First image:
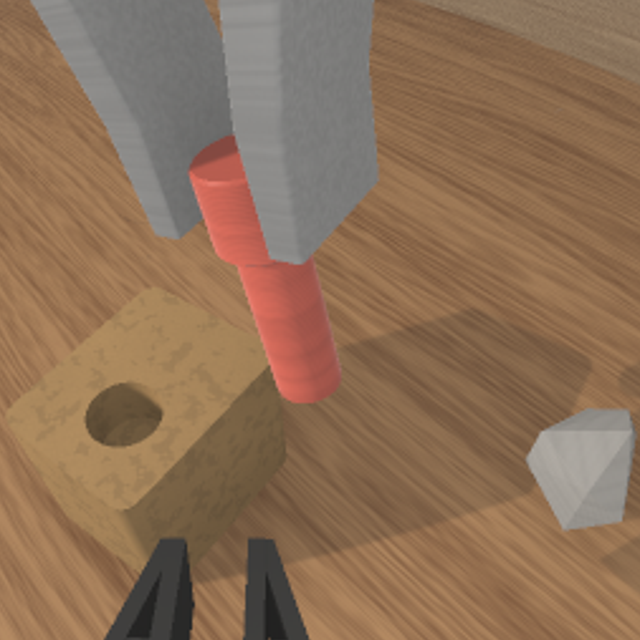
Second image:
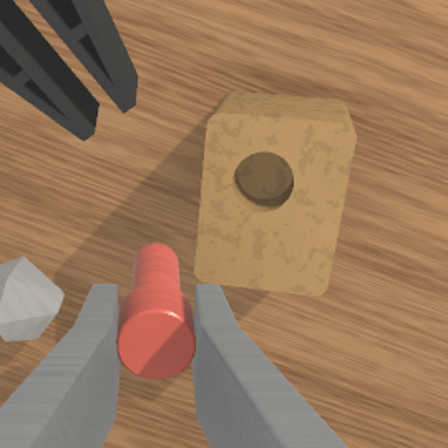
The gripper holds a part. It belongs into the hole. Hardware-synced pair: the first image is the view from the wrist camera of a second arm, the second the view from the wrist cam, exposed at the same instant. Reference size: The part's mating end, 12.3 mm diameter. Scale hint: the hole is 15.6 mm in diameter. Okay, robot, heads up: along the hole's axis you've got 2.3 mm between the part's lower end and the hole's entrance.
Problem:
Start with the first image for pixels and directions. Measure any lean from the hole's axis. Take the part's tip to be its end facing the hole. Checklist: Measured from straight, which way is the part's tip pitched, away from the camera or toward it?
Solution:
The tip is pitched 8° toward the camera.
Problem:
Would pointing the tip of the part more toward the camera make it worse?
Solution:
Yes
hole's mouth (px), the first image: (123, 413)
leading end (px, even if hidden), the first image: (310, 382)
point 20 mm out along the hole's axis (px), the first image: (96, 344)
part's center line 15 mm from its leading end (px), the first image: (293, 323)
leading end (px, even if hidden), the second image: (156, 262)
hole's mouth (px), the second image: (263, 182)
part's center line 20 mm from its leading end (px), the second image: (156, 292)
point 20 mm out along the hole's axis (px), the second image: (258, 204)
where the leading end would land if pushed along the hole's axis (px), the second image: (157, 260)
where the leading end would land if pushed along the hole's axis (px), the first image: (311, 389)
